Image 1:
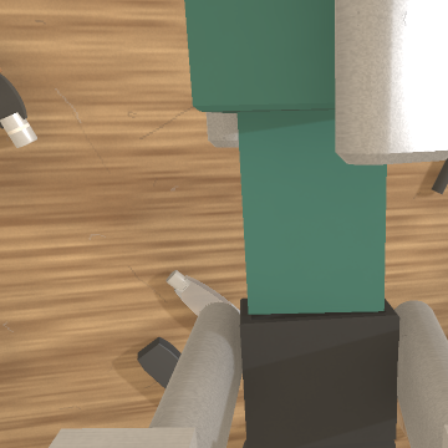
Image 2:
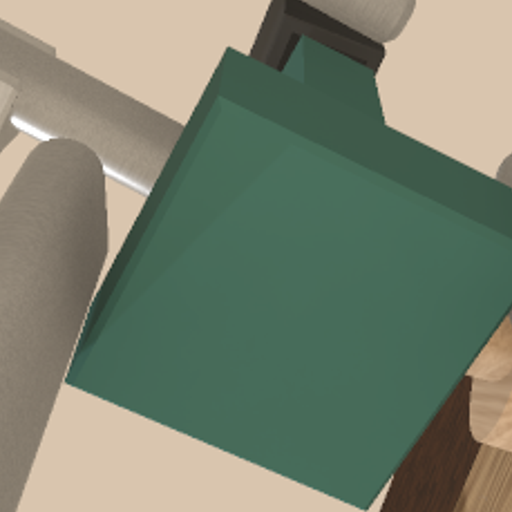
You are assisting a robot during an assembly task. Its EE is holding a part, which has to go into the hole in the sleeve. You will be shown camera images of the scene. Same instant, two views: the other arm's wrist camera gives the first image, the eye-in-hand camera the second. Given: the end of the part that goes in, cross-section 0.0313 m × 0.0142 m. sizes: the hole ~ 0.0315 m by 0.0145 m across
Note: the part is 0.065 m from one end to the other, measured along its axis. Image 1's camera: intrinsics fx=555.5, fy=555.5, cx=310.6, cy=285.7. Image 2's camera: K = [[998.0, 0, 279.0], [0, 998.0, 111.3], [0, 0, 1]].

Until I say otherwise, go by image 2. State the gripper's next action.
Turn the part 6° counterclockwise, as seen from its rear end. Then slide it straight in.

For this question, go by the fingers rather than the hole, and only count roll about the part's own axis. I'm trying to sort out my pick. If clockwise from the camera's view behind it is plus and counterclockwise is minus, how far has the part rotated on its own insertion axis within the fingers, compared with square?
27°

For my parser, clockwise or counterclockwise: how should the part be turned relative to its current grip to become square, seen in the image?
counterclockwise
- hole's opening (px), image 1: (315, 306)
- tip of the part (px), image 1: (315, 303)
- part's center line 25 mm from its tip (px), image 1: (313, 199)
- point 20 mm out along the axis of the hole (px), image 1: (314, 224)
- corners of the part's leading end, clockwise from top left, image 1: (253, 295), (376, 292), (384, 311), (248, 314)
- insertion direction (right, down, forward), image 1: [0.02, 0.96, 0.29]
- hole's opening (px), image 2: (296, 123)
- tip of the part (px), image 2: (296, 124)
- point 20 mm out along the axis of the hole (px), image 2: (296, 169)
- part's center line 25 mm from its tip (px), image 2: (297, 184)
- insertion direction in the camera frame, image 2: [0.01, -0.37, 0.93]
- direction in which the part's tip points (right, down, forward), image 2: [0.01, -0.37, 0.93]
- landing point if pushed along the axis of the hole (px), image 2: (296, 123)
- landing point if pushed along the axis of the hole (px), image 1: (315, 306)

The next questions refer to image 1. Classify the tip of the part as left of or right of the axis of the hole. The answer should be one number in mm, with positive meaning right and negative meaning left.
0
